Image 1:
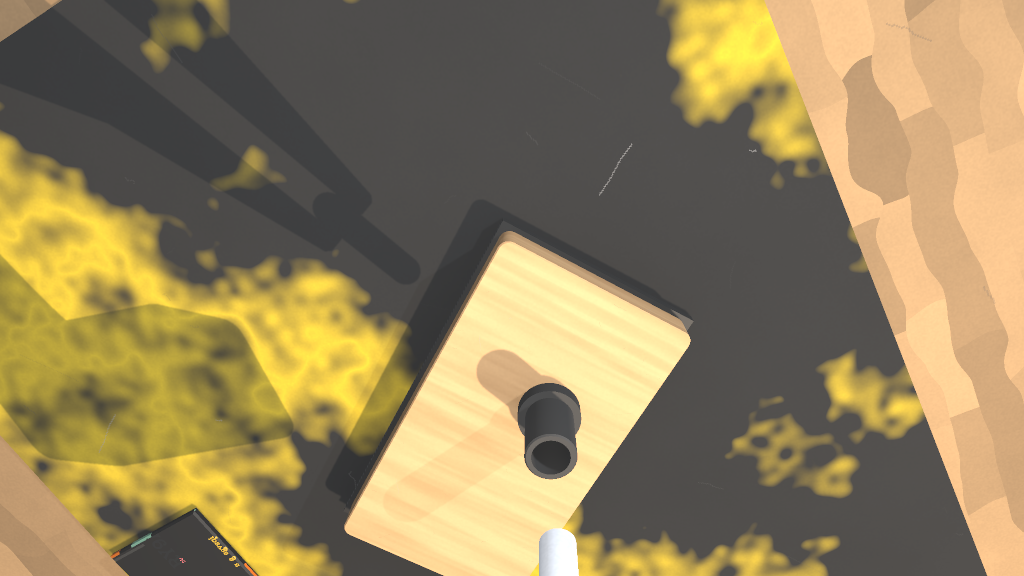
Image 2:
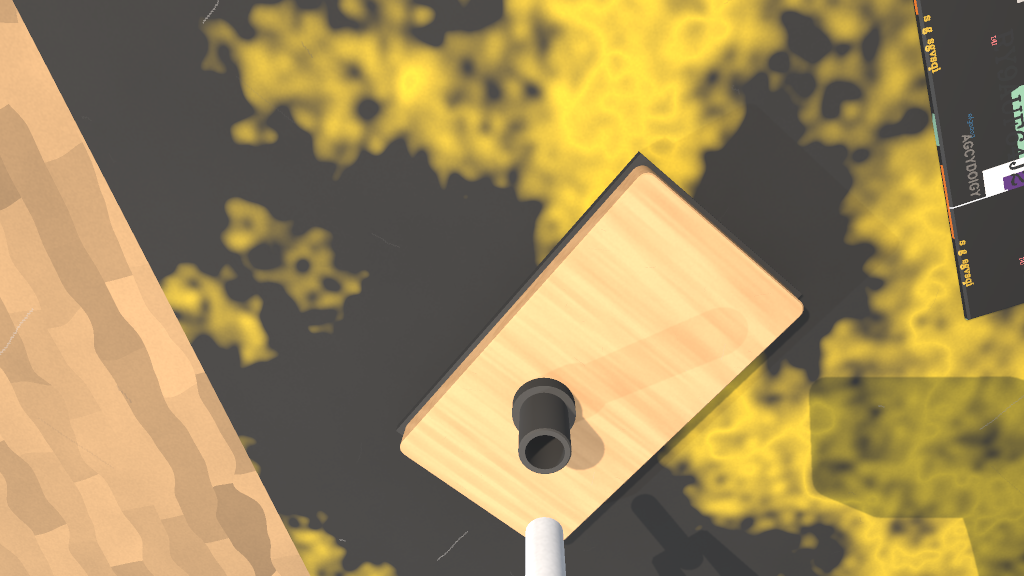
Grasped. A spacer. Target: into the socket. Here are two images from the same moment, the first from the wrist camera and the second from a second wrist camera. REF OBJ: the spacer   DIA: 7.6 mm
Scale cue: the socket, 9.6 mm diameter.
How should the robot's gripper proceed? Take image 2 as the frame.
It's lined up and straight, so push it straight in.
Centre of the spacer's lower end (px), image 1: (557,543)
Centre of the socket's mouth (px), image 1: (550,457)
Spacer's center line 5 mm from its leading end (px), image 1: (558,560)
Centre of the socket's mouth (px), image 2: (544,452)
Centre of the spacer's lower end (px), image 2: (544,532)
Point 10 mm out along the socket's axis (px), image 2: (545,477)
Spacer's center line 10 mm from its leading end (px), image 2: (545,568)
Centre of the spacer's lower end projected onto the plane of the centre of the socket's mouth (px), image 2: (542,450)
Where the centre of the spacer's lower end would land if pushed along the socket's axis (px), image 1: (553,459)
